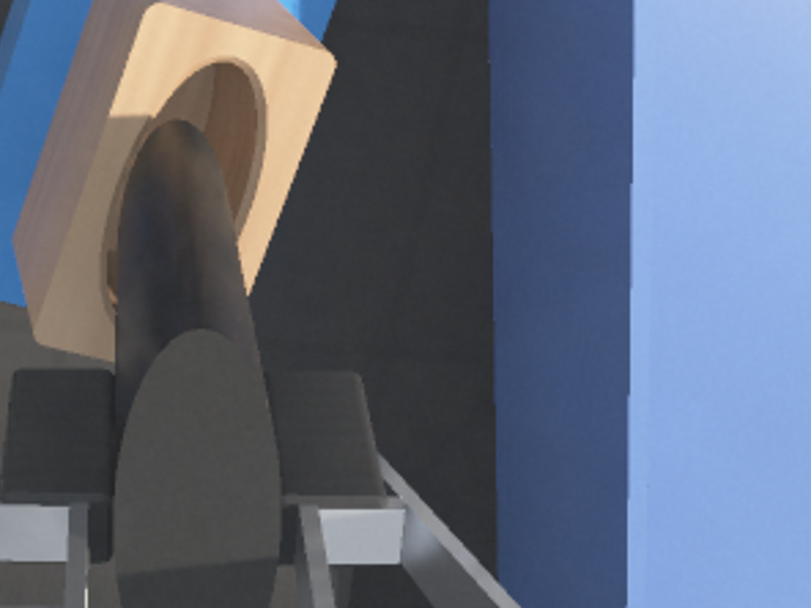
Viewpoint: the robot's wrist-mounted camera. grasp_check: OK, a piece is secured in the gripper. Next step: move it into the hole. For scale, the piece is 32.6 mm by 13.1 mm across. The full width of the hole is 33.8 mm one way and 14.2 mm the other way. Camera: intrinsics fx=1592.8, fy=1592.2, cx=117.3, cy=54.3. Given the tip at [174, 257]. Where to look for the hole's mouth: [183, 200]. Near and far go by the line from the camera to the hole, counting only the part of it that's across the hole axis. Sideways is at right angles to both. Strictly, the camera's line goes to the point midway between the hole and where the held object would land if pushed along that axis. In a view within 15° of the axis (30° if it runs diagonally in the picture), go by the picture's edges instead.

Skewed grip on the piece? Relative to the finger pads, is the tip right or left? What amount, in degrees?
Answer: 0°
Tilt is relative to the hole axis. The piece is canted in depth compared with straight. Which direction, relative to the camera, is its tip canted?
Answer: Away from the camera
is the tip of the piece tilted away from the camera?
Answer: yes
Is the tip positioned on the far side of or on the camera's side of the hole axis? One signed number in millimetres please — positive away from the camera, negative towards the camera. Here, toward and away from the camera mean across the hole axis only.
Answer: +4.3
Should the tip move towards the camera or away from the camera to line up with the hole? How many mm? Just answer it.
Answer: 4.3 mm towards
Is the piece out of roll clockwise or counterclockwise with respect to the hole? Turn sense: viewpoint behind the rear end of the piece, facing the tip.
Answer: Counterclockwise
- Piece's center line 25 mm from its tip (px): [182, 350]
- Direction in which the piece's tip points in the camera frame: [0.00, -0.24, 0.97]
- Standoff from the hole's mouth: 3.4 mm
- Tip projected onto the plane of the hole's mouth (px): [168, 245]
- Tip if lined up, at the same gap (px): [188, 211]
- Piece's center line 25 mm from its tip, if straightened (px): [222, 361]
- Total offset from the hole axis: 5.7 mm
